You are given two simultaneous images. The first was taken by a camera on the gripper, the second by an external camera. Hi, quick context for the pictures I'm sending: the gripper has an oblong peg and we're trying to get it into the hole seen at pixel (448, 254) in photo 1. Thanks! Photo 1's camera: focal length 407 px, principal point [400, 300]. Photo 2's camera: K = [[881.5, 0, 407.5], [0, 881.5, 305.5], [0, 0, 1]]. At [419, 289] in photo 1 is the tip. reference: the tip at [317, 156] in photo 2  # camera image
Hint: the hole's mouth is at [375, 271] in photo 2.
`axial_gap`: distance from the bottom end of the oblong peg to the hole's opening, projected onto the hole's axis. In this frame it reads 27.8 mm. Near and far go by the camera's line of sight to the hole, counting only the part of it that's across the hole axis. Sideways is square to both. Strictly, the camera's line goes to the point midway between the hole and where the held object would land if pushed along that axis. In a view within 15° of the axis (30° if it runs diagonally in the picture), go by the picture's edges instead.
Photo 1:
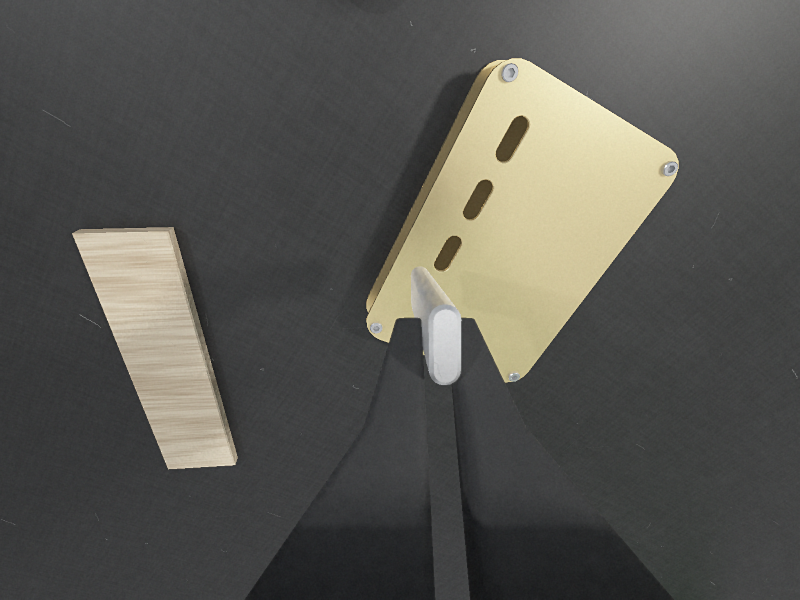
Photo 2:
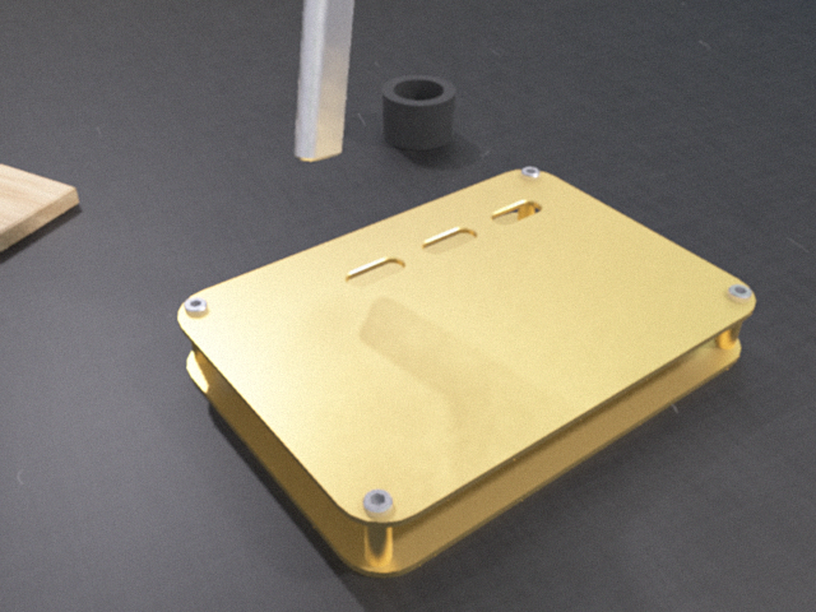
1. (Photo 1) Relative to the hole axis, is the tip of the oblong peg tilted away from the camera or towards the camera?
away
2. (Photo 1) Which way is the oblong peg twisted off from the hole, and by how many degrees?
Counterclockwise, 26°
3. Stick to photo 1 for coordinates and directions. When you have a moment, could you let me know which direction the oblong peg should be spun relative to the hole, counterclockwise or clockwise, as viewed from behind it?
Clockwise
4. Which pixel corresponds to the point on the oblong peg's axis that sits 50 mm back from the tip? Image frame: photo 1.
[437, 329]
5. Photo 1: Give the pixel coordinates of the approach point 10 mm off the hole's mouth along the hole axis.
[452, 264]
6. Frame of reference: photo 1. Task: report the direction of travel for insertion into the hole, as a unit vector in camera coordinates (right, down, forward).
[-0.08, -0.48, 0.87]
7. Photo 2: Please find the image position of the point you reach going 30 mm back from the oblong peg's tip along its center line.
[328, 19]
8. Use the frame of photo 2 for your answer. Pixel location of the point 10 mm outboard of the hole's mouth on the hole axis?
[375, 237]
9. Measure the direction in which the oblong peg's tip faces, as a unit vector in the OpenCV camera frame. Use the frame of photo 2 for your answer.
[-0.11, 0.93, 0.34]
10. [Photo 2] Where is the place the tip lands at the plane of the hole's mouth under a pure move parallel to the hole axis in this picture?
[323, 256]
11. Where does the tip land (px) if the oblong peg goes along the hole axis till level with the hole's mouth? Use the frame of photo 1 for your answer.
[411, 256]
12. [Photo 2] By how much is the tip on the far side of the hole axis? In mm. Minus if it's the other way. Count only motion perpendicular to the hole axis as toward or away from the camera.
7.2
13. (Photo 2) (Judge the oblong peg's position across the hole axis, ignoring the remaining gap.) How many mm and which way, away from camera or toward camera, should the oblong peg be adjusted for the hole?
7.2 mm toward the camera.
